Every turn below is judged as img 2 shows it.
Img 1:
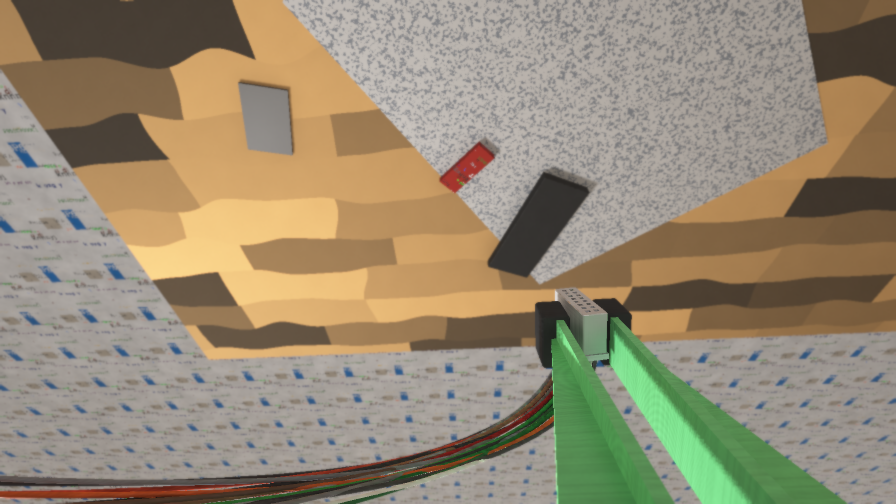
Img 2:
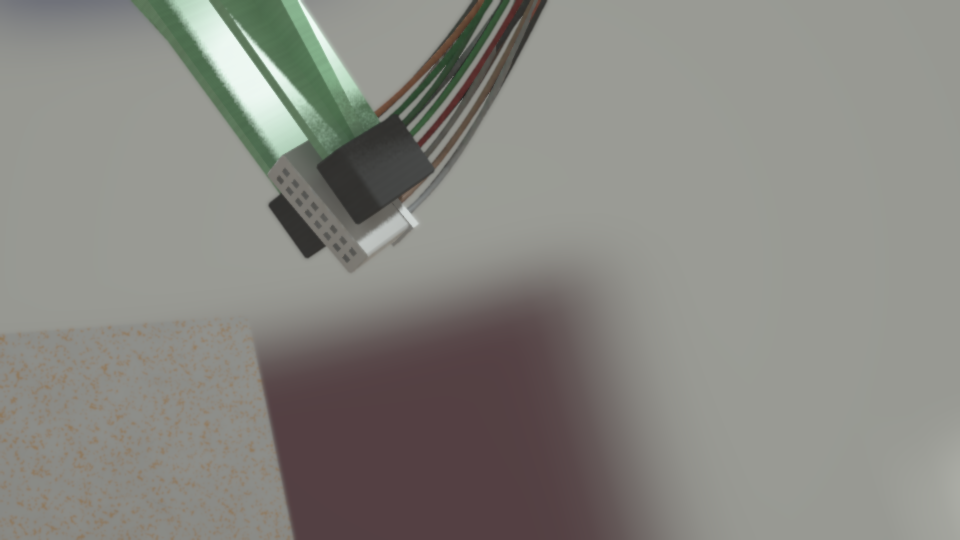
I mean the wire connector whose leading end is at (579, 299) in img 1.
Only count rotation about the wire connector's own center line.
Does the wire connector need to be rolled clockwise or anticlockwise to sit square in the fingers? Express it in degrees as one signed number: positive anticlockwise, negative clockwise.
-7.8

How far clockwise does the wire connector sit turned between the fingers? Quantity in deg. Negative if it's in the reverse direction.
-7.8
